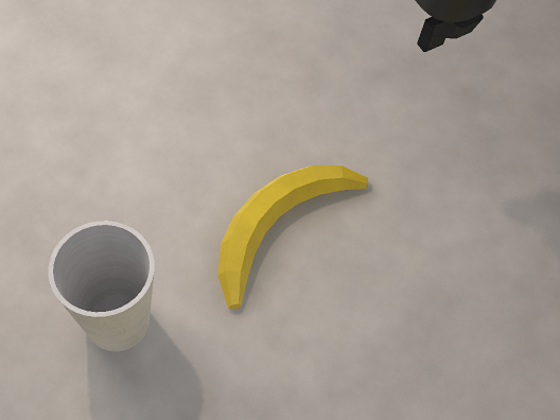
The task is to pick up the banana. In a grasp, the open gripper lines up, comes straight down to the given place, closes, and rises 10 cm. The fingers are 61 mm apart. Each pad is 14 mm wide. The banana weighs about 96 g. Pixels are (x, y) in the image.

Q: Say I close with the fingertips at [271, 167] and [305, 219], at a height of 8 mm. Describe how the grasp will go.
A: It's held firmly, and lifts cleanly.
